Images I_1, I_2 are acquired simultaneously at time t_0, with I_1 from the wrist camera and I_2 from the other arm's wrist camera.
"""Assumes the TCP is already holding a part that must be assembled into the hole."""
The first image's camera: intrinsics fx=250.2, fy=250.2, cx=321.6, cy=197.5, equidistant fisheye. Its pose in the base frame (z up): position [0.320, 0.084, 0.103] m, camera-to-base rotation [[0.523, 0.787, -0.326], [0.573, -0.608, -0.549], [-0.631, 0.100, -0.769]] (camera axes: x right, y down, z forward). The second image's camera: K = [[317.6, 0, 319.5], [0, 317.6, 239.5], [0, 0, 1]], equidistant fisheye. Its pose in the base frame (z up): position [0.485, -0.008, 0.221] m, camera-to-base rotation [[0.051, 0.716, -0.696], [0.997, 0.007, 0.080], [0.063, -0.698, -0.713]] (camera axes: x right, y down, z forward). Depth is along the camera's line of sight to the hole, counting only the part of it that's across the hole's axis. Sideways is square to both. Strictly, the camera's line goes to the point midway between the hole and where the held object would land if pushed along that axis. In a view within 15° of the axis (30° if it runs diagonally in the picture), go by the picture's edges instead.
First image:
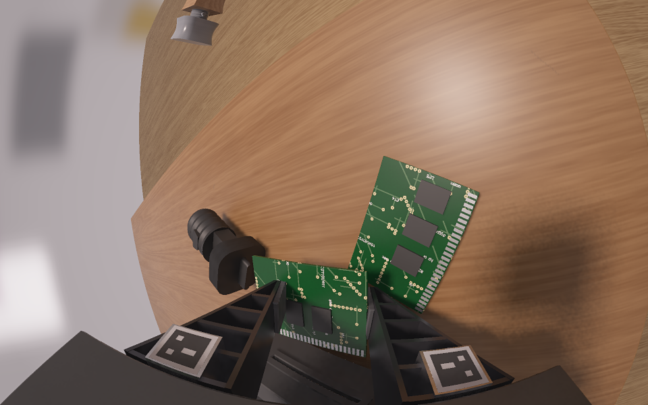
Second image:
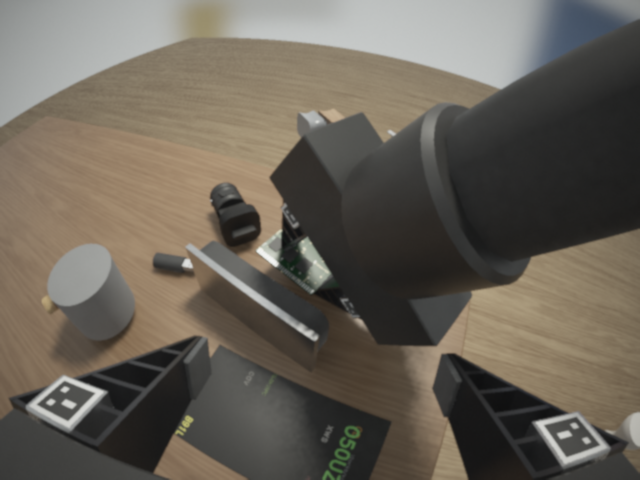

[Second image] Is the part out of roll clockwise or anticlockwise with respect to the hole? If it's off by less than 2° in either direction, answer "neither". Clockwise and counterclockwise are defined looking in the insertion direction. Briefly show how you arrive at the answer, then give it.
Across its leading end, its midline runs from (256, 251) to (310, 294)
Matched to the hole, that would run from (256, 255) to (311, 291)
So it's rolled about 11° anticlockwise
Answer: anticlockwise

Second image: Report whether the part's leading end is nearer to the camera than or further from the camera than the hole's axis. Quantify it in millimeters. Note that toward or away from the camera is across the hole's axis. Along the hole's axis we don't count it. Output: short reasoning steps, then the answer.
The second image: leading end at (282, 272), hole at (266, 287)
The first image: leading end at (309, 342), hole at (310, 377)
Let g be the gap along the axis, d the offset away from the second image's camera, and s the offset downward in the second image
s ≈ 0.1 mm
In the second image it looks 16.3 mm out along the axis: 0.92 g - 0.4 d = 16.3
In the first image it looks 17.2 mm out along the axis: 0.7 g + 0.68 d - 0.22 s = 17.2
Solving: g = 19.8 mm, d = 4.9 mm
Answer: further, 4.9 mm

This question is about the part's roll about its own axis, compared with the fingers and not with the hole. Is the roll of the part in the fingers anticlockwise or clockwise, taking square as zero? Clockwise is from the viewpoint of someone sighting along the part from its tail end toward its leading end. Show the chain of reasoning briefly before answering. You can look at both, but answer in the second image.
Across its leading end, its midline runs from (256, 251) to (310, 294)
Square in the fingers, that would run from (259, 244) to (304, 299)
So it's rolled about 26° clockwise
Answer: clockwise
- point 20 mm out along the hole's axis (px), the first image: (307, 348)
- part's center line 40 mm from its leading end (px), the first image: (302, 265)
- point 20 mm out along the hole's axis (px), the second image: (284, 270)
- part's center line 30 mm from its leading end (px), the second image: (306, 249)
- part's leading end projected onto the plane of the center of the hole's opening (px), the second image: (264, 289)
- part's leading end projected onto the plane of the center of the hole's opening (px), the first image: (312, 371)
